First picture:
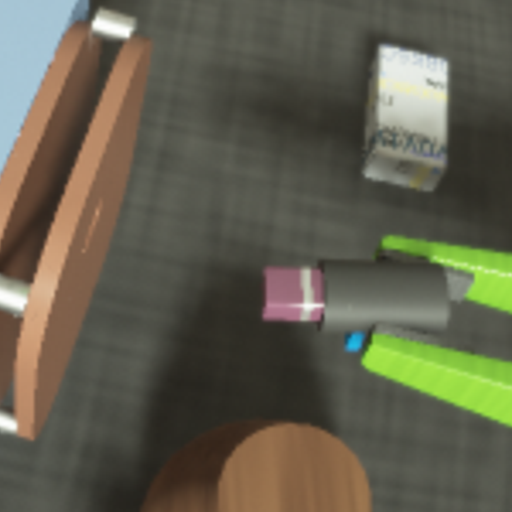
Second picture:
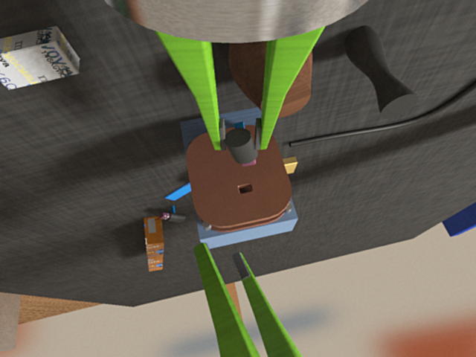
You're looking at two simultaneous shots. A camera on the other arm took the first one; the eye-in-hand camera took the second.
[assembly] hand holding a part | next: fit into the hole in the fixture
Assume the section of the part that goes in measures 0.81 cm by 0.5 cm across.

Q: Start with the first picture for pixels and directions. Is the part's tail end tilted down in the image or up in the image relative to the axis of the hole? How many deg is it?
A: up, 14°
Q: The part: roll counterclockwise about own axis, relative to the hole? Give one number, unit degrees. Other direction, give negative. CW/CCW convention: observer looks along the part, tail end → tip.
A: -6
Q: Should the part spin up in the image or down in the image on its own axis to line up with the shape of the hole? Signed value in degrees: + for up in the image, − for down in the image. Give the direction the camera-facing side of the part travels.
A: -6
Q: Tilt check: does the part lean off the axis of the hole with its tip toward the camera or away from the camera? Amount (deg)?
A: toward, 1°
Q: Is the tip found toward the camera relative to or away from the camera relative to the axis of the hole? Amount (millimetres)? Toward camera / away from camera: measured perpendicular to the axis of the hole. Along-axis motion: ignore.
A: away, 0.8 mm
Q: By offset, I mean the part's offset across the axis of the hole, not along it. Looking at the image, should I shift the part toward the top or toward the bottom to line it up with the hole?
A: Shift it toward the top of the image.
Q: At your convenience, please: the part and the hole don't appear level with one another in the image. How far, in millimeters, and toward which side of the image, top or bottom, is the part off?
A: Toward the bottom, 2.6 mm
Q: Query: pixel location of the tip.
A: (263, 292)
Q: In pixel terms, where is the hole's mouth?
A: (93, 225)
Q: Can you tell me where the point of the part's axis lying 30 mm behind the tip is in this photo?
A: (437, 297)
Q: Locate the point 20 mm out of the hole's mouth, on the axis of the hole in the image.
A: (208, 259)
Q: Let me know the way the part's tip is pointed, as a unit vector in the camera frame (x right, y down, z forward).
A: [-0.99, -0.05, 0.10]
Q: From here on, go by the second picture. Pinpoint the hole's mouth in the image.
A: (245, 188)
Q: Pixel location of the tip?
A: (248, 161)
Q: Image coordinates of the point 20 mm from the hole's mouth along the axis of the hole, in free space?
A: (245, 174)
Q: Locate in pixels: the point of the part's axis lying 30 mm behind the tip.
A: (237, 138)
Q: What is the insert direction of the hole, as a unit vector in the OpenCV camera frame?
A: [0.03, 0.45, 0.89]
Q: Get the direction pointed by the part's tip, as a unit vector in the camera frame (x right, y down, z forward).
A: [0.21, 0.31, 0.93]
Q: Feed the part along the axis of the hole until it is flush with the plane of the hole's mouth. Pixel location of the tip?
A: (247, 185)
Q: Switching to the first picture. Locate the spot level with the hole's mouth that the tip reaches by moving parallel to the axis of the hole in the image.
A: (88, 240)
